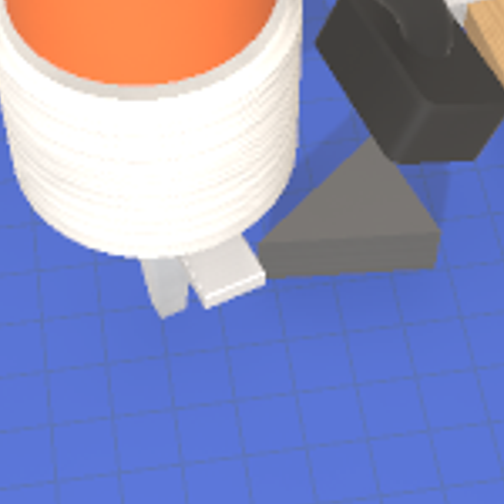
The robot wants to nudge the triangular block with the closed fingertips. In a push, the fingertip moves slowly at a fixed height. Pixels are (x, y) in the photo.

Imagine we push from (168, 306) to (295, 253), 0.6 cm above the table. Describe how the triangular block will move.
It slides along with almost no turn.
